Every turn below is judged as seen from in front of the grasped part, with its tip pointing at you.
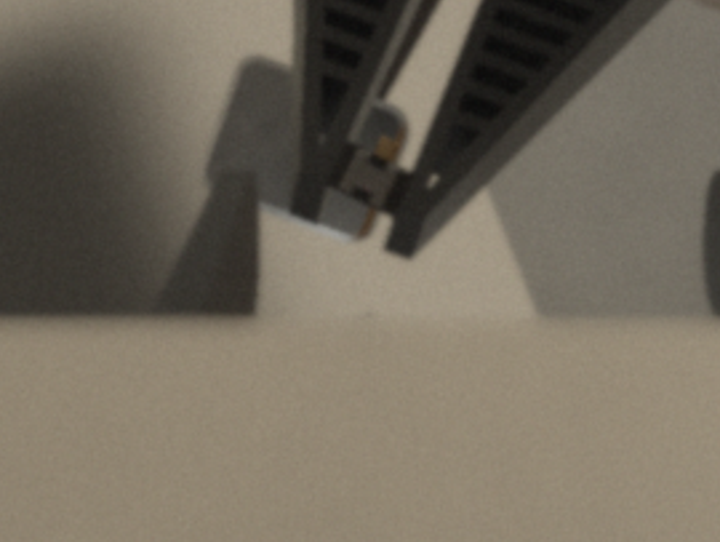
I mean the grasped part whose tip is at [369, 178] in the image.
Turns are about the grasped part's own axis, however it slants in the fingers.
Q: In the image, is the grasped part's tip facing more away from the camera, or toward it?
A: Toward
